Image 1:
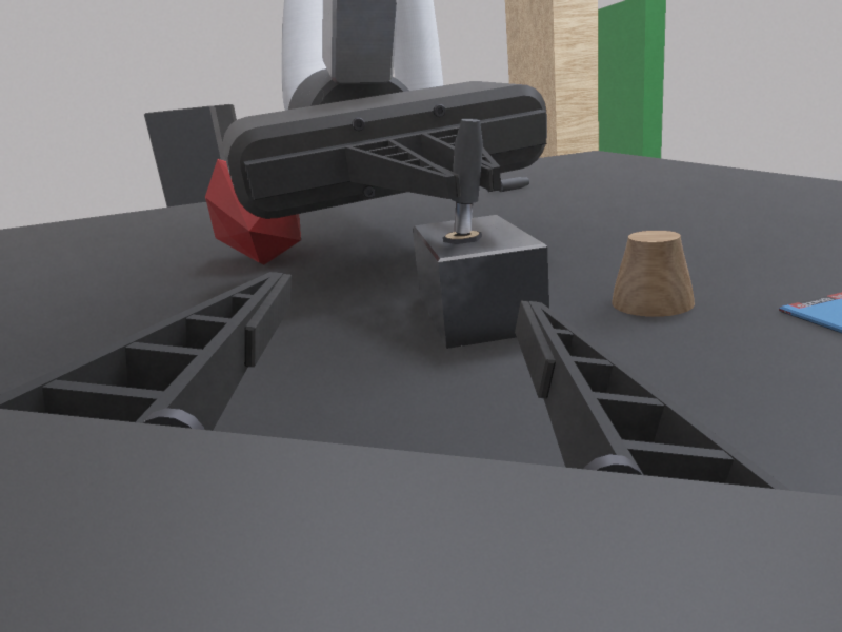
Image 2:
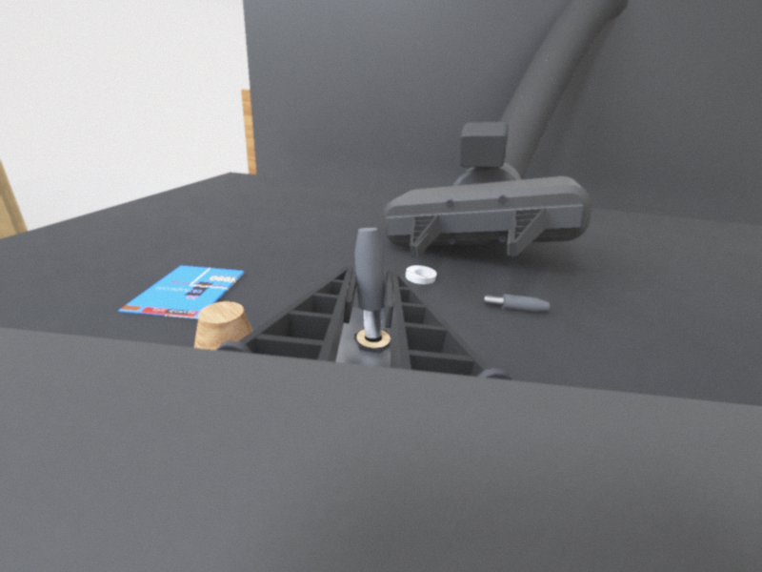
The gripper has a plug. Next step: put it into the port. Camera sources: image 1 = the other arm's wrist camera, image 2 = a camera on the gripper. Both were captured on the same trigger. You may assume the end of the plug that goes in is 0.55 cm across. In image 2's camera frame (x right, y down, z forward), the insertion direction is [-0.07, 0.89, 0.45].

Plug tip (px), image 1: (462, 233)
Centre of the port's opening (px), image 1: (462, 234)
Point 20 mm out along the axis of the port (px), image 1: (457, 172)
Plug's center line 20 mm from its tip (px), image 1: (466, 171)
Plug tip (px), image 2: (373, 336)
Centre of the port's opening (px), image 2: (373, 337)
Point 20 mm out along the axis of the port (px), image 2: (377, 283)
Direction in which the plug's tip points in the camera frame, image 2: [0.04, 0.94, 0.33]
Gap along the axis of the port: 0.5 mm
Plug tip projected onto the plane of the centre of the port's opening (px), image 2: (373, 337)
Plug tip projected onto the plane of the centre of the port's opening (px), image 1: (462, 234)

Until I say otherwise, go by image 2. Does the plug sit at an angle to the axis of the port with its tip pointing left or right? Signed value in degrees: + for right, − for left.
6.7

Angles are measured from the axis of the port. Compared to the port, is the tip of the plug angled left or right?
Right.

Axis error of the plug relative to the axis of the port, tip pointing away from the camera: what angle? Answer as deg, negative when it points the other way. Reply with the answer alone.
-7.1

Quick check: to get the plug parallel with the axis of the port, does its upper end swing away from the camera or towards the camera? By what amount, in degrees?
7.1° towards
